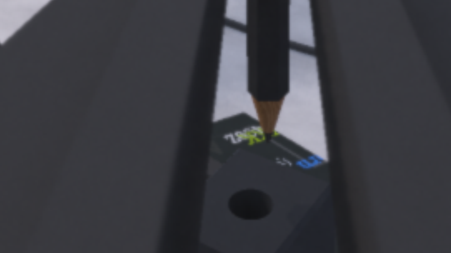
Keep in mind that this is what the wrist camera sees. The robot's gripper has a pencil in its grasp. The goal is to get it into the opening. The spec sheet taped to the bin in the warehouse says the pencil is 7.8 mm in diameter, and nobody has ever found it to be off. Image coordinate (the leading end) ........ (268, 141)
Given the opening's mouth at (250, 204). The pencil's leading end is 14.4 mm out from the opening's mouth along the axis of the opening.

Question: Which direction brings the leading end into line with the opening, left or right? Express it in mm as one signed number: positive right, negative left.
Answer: -3.3
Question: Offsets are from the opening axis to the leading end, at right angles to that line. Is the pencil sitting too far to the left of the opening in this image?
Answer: No
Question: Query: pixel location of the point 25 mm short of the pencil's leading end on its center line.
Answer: (268, 18)
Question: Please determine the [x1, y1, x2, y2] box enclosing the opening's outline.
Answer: [228, 189, 273, 220]
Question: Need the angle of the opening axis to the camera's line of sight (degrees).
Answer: 52°
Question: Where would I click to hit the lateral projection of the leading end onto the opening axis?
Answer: (250, 137)
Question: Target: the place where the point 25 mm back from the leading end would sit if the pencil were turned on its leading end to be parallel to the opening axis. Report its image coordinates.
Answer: (268, 18)
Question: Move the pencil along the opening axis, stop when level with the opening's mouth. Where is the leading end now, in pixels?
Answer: (268, 208)
